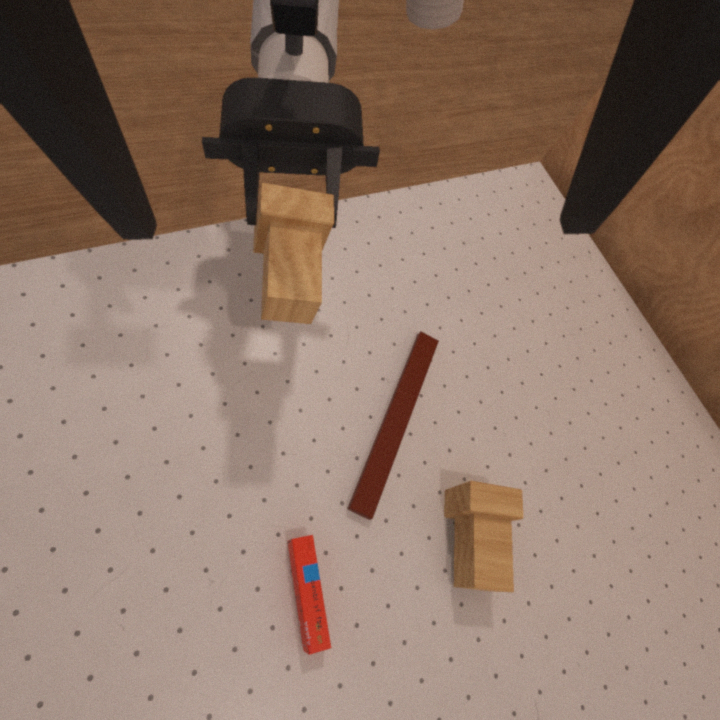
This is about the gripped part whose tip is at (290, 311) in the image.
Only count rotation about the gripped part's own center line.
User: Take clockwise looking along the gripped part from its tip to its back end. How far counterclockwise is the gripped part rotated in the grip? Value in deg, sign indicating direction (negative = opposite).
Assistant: -11
